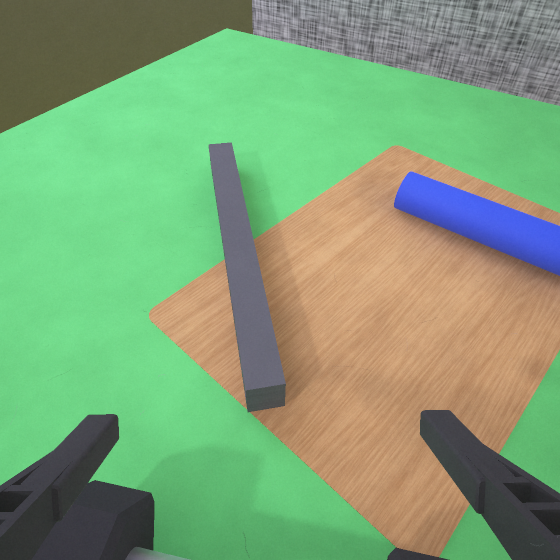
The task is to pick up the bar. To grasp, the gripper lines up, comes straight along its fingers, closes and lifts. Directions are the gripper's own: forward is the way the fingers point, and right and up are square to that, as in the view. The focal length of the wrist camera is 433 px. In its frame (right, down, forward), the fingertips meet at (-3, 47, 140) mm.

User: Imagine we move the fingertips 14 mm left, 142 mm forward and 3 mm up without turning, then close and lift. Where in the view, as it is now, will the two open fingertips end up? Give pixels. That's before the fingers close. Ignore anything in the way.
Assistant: (173, 322) and (323, 321)

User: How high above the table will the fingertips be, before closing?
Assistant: 9 mm

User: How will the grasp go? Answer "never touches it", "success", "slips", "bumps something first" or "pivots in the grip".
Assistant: success
